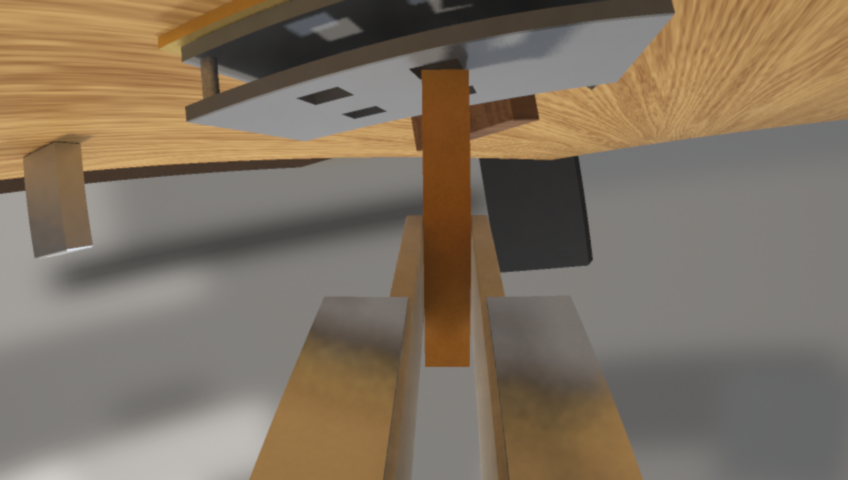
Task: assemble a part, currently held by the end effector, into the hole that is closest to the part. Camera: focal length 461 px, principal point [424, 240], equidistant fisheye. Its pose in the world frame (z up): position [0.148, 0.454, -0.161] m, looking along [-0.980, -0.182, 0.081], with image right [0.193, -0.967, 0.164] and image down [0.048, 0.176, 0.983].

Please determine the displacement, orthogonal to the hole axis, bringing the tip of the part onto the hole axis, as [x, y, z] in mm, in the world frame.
[-0.9, 1.4, 0.0]
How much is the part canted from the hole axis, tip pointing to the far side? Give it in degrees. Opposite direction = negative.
-1
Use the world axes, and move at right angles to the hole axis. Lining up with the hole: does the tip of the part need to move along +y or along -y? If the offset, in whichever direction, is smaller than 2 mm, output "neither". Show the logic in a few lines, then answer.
Move right ≈ -1.6 mm, along [0.28, -0.96, 0.00]
Move to the far side ≈ 0.4 mm, along [-0.96, -0.28, 0.00]
y: -1.6 × -0.96 + 0.4 × -0.28 = 1.4 mm
So: neither
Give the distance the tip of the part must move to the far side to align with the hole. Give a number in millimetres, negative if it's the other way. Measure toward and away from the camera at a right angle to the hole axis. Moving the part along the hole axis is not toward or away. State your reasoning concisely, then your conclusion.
Tip at [445, 75], hole at [437, 69]
Gap along the axis ≈ 2.0 mm
Pushed straight in, it lands at [443, 67]
Its miss has a component of 0.5 px to the near side
Scale that way ≈ 1.08 px/mm
Offset = 0.5 / 1.08 = 0.5 mm
So: +0.5
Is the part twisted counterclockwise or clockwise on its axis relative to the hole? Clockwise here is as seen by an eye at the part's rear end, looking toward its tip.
Clockwise
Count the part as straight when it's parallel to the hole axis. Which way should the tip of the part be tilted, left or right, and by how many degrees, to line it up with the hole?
Left, 9 degrees
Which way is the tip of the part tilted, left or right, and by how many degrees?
Right, 9 degrees
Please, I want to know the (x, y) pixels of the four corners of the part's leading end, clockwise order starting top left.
[421, 70], [468, 69], [466, 80], [423, 80]
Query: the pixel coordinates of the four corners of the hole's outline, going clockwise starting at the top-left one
[408, 68], [457, 58], [464, 70], [419, 79]
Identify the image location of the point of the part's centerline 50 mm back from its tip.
[447, 275]
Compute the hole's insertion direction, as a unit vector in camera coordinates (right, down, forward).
[-0.16, -0.98, -0.08]
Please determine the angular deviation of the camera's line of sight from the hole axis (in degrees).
74 degrees
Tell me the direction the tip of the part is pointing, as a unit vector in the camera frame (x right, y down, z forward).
[-0.01, -0.99, -0.11]
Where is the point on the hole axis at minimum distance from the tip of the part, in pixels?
[438, 76]
